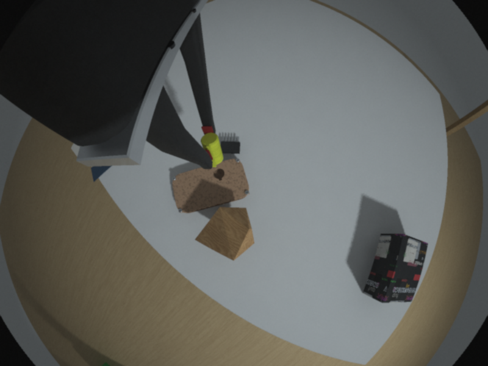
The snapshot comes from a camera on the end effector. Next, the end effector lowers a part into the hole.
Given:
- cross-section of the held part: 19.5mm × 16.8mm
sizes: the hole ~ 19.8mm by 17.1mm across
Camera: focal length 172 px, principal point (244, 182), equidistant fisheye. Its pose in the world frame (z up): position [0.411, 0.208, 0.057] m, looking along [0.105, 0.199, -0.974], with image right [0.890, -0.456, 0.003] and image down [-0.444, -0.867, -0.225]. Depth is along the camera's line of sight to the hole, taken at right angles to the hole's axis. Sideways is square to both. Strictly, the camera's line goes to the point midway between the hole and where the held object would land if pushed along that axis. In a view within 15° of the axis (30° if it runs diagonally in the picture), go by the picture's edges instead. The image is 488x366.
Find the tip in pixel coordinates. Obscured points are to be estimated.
(215, 159)
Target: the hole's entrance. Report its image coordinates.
(218, 173)
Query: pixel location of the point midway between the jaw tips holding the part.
(209, 148)
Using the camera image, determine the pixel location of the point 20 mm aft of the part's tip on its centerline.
(211, 146)
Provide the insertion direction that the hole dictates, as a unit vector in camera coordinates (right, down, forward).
[0.00, 0.22, 0.97]
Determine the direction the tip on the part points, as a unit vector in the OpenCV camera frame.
[0.06, 0.49, 0.87]
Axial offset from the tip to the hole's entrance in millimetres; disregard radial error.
Can't tell exactly from this far: about 63 to 90 mm. A closer look would settle it.
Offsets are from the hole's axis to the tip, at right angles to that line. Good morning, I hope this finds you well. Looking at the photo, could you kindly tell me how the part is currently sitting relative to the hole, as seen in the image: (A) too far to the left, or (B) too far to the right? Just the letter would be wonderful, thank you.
B
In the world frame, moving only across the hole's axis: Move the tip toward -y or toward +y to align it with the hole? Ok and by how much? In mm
10 mm +y
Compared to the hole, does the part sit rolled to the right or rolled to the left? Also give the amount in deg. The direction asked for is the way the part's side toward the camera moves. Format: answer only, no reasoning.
17° left
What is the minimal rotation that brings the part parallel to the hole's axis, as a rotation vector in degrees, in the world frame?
[16, -4, 0]
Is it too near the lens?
Yes
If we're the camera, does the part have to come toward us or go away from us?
away from us
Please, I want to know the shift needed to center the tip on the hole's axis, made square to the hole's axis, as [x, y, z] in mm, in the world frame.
[-3.6, 10.4, 0.0]
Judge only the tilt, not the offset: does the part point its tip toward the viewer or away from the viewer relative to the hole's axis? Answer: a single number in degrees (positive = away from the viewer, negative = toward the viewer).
-16
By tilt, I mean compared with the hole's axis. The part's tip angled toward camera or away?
toward
